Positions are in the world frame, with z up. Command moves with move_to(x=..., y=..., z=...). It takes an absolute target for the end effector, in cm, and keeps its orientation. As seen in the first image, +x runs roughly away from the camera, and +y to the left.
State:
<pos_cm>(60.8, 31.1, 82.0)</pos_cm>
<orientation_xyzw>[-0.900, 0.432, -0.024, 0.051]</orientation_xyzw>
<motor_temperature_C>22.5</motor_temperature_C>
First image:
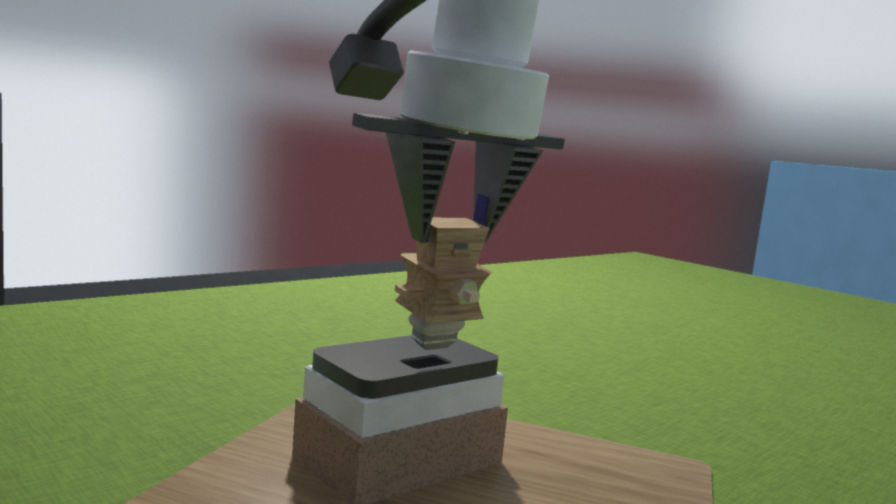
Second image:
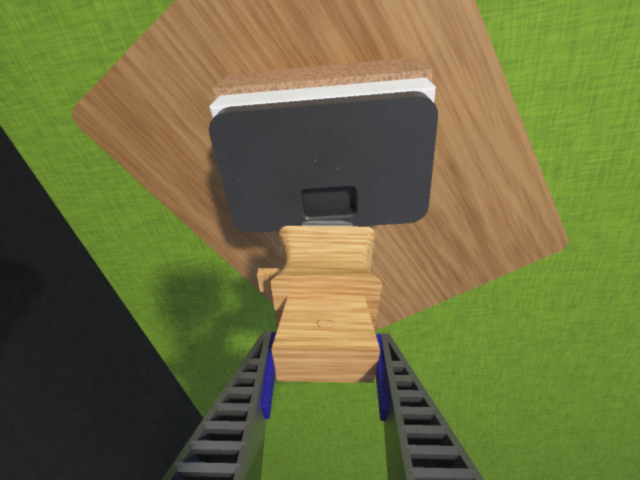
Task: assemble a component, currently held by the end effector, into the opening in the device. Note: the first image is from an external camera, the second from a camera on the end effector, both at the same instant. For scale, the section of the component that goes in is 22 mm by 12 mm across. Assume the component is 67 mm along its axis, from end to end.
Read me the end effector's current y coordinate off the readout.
31.1 cm
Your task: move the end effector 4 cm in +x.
move_to(x=64.8, y=31.1, z=82.0)
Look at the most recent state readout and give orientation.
[-0.900, 0.432, -0.024, 0.051]
